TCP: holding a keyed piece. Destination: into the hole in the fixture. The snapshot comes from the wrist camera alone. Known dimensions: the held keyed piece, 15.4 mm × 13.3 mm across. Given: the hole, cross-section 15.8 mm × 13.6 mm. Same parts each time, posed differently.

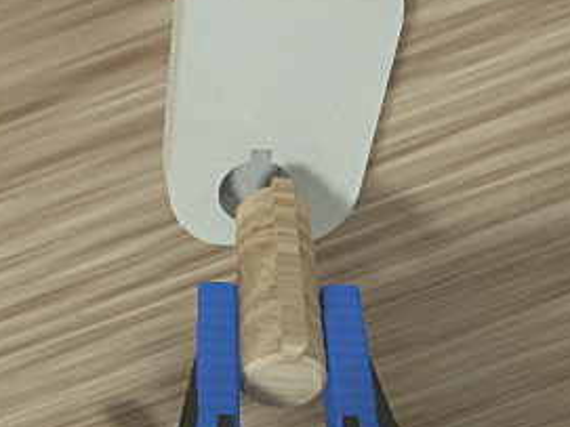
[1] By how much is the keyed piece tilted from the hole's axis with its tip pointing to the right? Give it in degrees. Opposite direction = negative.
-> 11

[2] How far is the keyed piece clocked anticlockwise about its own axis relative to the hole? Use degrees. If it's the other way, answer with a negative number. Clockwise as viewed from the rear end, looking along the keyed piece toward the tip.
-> -2

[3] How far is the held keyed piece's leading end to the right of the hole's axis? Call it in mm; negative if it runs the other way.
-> 1.8

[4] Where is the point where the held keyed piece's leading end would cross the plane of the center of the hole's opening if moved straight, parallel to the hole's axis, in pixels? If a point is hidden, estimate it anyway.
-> [267, 197]

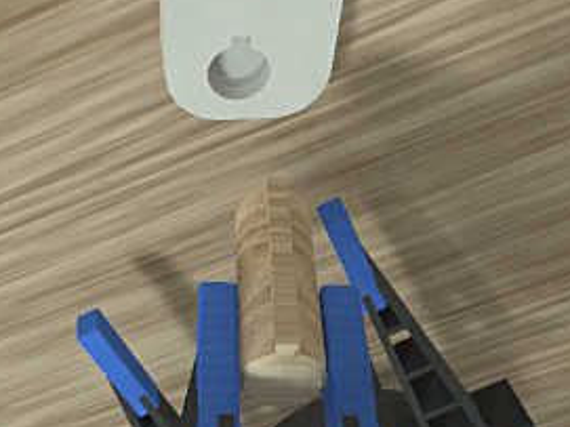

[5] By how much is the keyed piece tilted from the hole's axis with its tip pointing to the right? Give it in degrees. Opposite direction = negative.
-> 7

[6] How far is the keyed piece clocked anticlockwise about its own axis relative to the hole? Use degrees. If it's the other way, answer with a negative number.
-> 0

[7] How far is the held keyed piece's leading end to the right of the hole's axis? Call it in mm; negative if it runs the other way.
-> 0.0

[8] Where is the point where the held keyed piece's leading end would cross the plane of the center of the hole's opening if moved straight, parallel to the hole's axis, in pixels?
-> [239, 73]

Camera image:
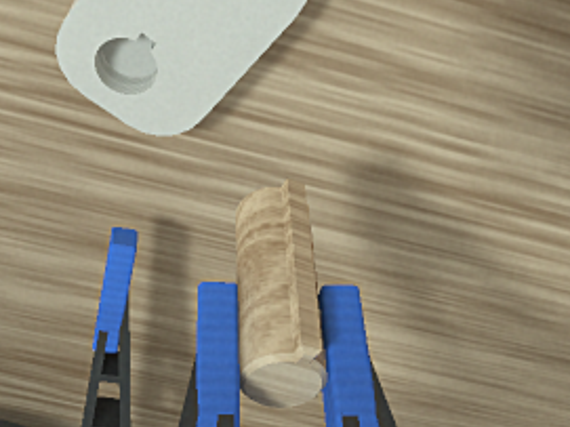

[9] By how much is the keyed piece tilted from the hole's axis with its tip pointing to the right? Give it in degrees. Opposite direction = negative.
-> -6

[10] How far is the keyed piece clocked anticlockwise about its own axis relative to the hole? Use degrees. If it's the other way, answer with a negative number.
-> 12

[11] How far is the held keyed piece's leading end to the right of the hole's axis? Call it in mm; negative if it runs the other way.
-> 33.8

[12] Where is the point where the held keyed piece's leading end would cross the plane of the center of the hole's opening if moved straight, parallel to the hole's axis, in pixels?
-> [281, 88]

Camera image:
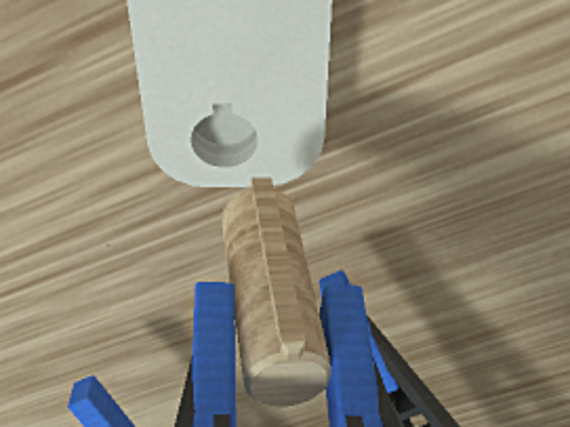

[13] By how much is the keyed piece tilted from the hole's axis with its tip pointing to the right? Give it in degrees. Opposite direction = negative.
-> -5

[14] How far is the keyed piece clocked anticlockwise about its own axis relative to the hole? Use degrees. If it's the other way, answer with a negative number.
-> -5

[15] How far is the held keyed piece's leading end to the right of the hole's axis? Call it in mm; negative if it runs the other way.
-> 6.0

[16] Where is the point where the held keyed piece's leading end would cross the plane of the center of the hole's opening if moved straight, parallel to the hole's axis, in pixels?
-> [254, 132]

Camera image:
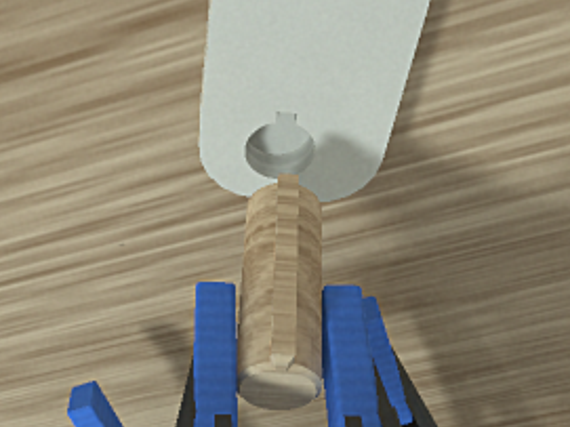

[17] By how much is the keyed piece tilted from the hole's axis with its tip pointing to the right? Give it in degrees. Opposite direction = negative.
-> 5

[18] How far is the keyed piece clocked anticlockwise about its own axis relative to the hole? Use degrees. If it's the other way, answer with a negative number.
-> 3

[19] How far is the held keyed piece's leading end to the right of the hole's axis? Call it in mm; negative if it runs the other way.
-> 0.0

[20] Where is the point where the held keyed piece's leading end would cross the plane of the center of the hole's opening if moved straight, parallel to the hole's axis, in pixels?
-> [280, 151]
